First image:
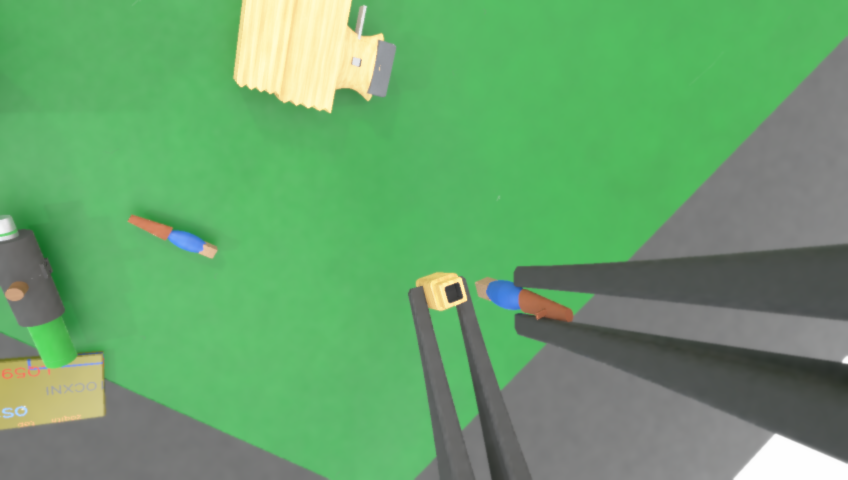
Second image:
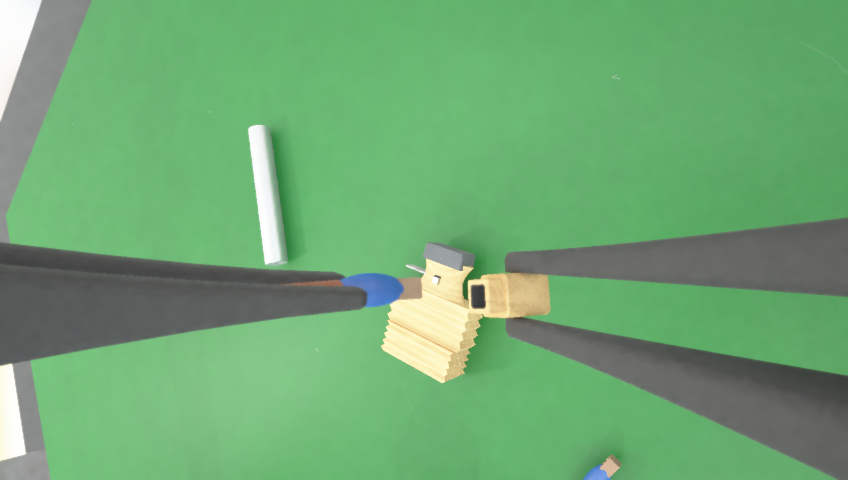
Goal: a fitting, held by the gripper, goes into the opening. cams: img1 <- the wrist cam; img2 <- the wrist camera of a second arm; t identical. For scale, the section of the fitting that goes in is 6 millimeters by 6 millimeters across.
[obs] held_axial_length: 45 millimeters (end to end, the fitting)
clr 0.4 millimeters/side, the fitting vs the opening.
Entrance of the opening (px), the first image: x=453, y=292
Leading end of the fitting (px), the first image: x=482, y=286
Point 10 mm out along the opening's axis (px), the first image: x=465, y=294
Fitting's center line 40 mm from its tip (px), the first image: x=556, y=311
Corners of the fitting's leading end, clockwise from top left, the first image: x=474, y=282, x=487, y=276, x=491, y=291, x=478, y=296
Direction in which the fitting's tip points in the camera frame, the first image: [-0.42, -0.08, 0.90]
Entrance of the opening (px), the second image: x=477, y=296
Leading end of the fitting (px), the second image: x=415, y=288
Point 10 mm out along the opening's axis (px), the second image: x=450, y=298
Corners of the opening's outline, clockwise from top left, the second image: x=470, y=285, x=484, y=285, x=485, y=307, x=471, y=307
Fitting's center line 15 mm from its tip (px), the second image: x=371, y=289
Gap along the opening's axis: 2.0 cm
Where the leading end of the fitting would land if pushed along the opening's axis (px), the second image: x=472, y=286
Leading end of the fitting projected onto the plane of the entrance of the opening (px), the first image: x=458, y=284
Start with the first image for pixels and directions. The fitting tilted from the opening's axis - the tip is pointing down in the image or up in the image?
Up
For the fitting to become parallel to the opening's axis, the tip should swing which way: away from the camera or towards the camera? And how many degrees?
Away, 4°
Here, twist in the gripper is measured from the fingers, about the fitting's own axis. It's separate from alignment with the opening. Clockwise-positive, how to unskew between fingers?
+19°
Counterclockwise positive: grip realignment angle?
-19°
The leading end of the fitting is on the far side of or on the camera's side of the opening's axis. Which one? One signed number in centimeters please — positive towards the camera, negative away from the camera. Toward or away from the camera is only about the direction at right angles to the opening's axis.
-0.2
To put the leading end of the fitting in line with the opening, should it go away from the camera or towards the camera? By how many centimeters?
Towards, 0.2 cm
